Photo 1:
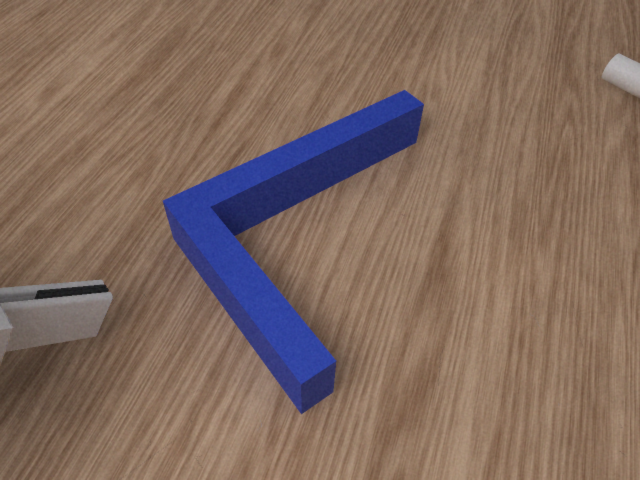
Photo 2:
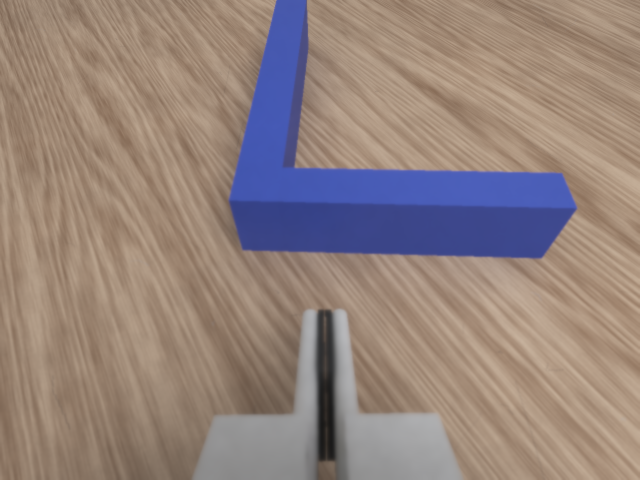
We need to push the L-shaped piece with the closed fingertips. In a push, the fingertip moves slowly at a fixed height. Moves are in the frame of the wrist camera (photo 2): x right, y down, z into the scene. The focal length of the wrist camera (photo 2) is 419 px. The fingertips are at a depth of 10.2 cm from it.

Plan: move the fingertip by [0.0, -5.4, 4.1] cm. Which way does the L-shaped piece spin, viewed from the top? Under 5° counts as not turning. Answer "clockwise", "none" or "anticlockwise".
none

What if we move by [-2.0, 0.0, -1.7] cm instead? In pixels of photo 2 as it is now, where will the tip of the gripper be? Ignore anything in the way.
[229, 368]
